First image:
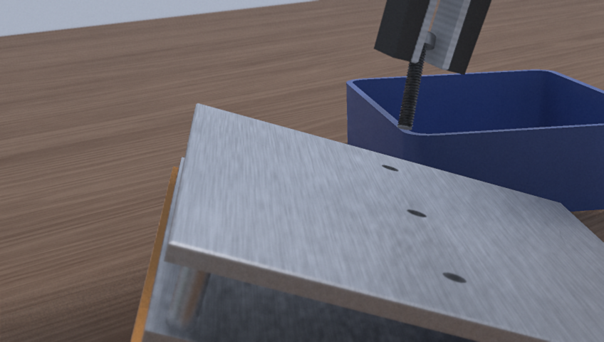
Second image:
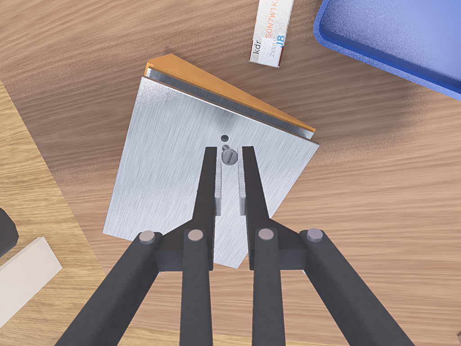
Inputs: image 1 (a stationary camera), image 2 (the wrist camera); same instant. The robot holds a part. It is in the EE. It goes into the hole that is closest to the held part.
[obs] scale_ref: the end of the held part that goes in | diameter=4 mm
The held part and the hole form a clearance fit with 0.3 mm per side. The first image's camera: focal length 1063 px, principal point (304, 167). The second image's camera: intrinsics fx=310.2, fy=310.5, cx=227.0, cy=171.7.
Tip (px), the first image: (404, 128)
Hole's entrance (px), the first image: (390, 168)
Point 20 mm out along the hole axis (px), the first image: (413, 93)
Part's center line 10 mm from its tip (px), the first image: (411, 90)
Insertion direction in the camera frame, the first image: [-0.28, 0.94, 0.21]
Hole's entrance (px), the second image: (224, 138)
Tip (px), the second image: (225, 148)
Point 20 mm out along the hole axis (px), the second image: (224, 157)
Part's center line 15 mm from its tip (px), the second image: (228, 153)
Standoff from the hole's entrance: 10.8 mm
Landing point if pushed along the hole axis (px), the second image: (225, 138)
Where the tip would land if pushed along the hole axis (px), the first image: (391, 168)
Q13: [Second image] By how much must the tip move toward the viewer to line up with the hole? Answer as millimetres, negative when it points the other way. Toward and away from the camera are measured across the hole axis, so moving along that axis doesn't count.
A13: -0.1
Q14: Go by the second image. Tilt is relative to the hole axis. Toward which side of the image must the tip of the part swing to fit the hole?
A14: Right
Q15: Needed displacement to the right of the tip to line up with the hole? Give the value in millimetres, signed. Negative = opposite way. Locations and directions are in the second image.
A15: -0.6
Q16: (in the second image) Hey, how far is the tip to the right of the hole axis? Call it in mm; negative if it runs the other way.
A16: 0.6
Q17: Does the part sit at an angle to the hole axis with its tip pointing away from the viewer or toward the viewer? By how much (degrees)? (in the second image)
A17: 20° away
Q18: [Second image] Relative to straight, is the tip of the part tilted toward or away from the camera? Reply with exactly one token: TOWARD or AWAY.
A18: AWAY
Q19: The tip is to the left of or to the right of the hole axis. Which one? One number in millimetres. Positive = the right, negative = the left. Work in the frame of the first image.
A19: 0.4
